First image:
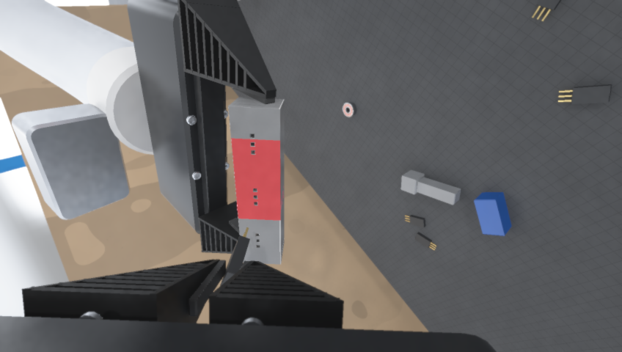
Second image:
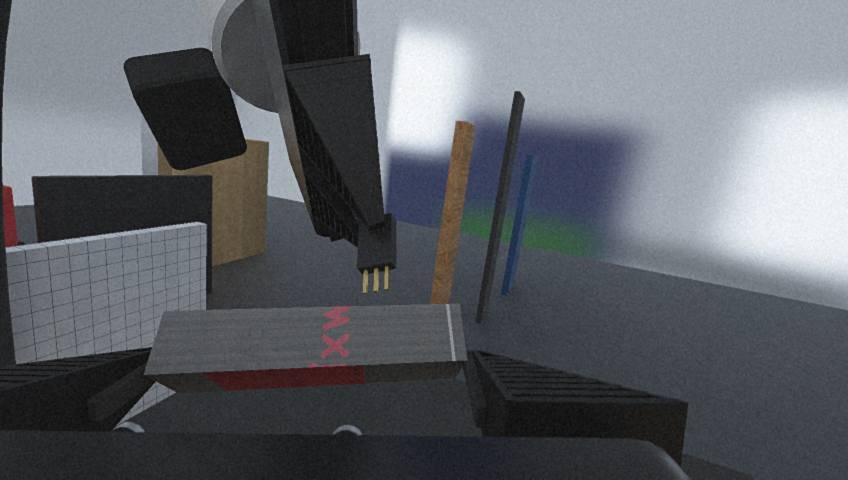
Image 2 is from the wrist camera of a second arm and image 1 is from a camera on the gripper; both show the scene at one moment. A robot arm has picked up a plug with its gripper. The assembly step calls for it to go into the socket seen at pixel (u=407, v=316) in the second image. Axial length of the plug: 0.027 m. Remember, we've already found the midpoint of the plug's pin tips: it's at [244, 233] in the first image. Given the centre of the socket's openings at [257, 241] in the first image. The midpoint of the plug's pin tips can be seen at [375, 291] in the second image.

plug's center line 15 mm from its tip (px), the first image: [236, 258]
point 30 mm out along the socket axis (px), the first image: [243, 292]
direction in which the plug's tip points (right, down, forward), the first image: [0.02, -0.49, 0.87]
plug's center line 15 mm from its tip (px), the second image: [377, 249]
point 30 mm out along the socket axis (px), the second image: [402, 234]
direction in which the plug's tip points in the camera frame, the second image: [0.04, 0.83, -0.55]
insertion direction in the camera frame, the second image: [0.07, 0.83, -0.55]
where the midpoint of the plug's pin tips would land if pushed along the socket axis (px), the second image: [375, 311]
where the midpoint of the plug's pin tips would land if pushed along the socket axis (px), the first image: [248, 224]
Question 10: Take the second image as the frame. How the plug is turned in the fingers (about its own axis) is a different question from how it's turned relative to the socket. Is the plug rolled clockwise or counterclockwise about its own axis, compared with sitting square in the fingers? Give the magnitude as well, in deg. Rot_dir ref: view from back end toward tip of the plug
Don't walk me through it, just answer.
23.3 degrees clockwise
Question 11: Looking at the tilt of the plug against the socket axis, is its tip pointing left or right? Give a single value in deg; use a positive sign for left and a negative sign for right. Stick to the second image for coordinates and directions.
1.9
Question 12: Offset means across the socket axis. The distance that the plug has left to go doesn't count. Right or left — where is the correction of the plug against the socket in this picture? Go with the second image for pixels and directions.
Right
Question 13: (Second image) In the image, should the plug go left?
No
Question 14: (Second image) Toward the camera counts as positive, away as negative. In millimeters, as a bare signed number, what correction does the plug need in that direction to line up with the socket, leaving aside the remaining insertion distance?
-5
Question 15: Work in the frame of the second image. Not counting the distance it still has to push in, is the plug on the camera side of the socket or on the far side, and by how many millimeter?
On the camera side, 5 mm.
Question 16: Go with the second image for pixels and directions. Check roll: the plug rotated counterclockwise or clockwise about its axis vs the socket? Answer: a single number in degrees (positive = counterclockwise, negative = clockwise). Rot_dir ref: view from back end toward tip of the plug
-22.5
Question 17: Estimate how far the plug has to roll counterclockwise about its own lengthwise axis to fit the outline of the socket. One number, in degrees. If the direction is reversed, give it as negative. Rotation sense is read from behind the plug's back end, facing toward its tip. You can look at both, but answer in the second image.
22.5
